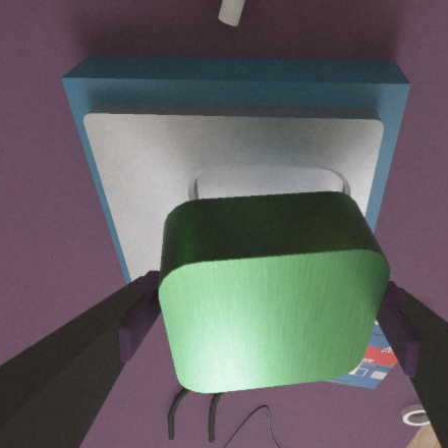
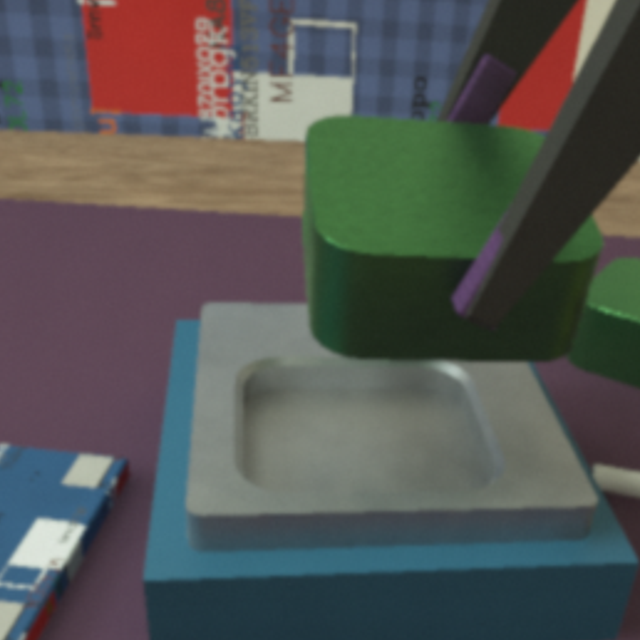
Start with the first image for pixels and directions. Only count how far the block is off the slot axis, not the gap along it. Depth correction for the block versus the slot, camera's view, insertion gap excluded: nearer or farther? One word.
farther

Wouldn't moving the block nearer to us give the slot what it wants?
No

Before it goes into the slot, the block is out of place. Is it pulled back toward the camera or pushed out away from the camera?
Pulled back

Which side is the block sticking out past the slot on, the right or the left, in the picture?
left

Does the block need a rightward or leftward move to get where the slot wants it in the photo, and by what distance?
Rightward, 1 mm

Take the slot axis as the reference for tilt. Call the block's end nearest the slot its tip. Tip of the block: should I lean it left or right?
Right.
